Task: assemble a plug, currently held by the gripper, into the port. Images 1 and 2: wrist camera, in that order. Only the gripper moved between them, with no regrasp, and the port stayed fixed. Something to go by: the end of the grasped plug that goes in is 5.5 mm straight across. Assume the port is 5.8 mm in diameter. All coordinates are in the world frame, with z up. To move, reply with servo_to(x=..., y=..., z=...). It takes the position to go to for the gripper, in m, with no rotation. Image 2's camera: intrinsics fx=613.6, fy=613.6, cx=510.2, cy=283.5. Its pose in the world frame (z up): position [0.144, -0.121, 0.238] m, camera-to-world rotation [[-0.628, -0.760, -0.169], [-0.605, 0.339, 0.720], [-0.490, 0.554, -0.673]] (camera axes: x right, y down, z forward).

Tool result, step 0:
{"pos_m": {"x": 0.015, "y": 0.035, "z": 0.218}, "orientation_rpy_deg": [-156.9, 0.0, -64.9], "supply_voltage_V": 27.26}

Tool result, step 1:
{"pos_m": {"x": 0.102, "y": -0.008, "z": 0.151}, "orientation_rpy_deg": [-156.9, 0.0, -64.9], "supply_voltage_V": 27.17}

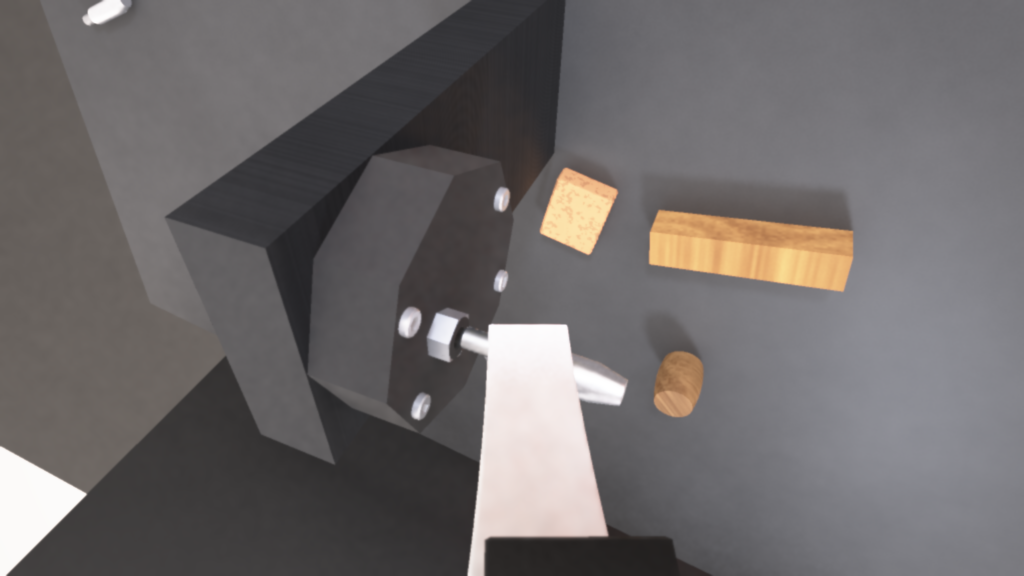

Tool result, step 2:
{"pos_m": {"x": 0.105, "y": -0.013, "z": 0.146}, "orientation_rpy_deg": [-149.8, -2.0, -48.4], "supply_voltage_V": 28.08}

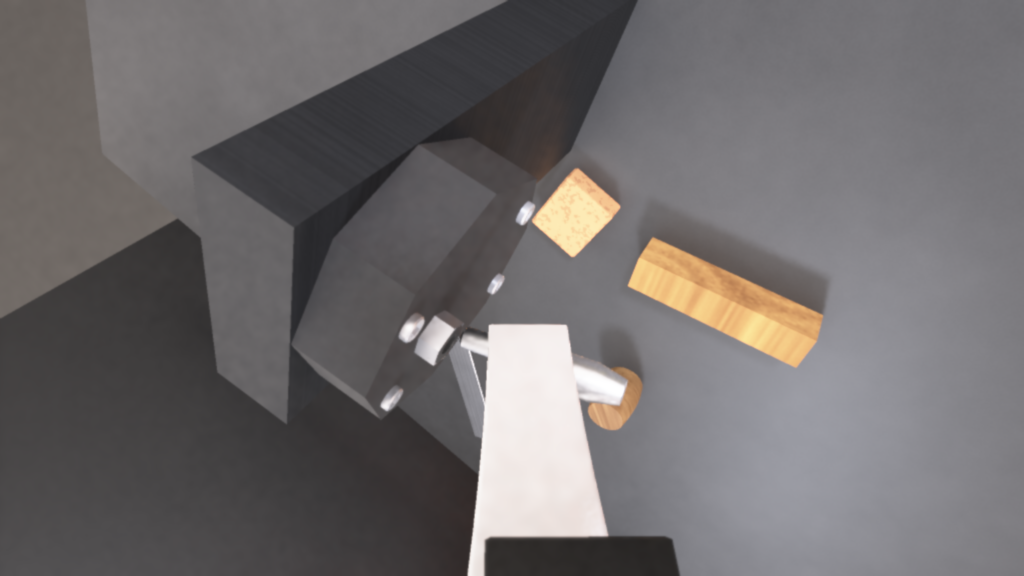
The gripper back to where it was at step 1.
servo_to(x=0.102, y=-0.008, z=0.151)
